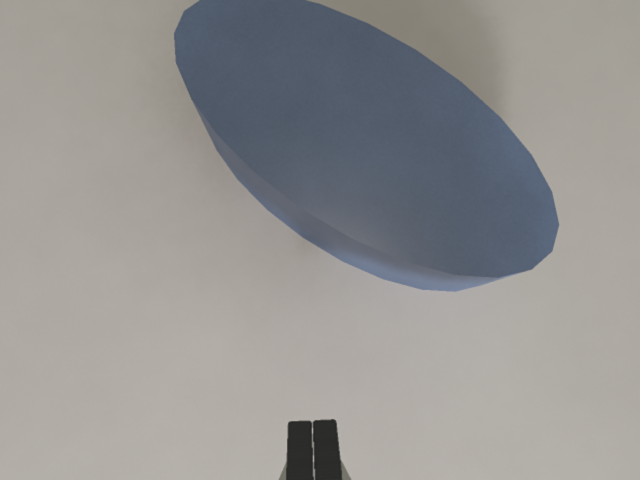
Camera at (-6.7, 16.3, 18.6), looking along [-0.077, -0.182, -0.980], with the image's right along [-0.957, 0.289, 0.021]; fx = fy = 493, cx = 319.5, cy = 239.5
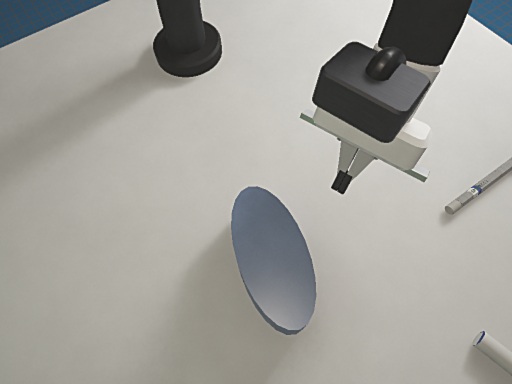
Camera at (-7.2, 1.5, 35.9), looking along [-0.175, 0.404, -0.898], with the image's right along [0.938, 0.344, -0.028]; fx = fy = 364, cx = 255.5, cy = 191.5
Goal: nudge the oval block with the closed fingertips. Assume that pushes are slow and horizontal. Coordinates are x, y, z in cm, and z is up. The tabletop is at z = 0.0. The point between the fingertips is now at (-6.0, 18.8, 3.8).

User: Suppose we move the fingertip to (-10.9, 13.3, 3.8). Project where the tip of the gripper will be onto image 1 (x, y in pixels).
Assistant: (411, 203)

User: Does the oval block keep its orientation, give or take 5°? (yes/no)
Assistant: no

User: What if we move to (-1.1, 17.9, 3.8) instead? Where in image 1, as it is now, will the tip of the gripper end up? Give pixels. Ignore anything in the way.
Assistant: (135, 450)
